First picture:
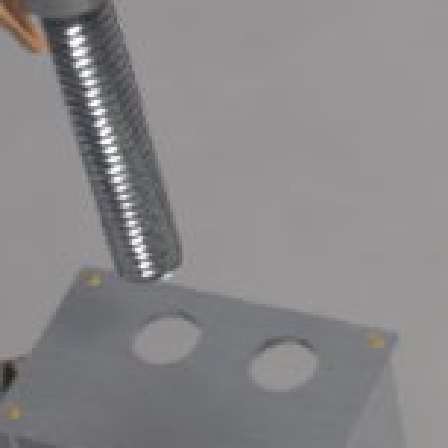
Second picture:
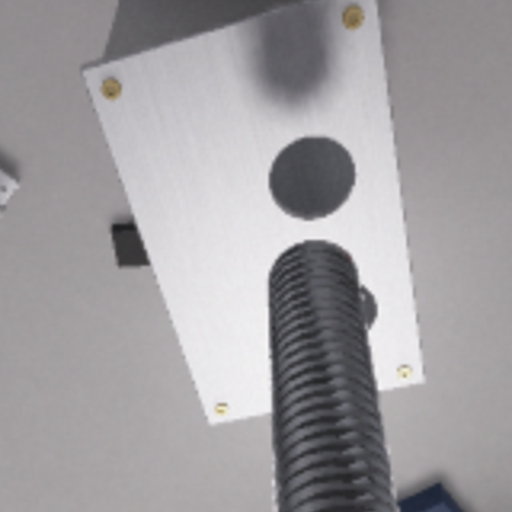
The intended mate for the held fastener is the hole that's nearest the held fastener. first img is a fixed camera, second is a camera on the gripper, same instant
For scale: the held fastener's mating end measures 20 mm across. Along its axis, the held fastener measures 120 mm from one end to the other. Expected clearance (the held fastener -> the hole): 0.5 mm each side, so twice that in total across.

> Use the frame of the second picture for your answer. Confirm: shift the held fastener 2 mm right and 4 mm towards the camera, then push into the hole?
Yes. It's already straight, so go ahead.
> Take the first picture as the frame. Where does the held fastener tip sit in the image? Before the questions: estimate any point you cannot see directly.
[149, 262]
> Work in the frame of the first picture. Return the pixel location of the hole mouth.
[165, 336]
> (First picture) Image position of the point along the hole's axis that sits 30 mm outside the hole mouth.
[146, 269]
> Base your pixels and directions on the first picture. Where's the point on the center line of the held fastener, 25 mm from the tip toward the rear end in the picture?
[132, 200]
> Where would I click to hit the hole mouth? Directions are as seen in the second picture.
[312, 179]
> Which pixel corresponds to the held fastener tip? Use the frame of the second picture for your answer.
[312, 279]
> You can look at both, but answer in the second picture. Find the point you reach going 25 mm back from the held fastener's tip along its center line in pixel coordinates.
[319, 347]
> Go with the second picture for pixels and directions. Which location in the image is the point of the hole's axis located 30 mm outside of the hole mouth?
[319, 243]
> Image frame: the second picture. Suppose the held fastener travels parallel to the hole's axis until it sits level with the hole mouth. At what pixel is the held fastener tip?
[304, 197]
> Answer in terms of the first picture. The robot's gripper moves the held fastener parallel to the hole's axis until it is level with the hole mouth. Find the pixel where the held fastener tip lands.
[173, 345]
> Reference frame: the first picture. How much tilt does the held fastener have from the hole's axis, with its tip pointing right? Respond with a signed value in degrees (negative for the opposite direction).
0.1
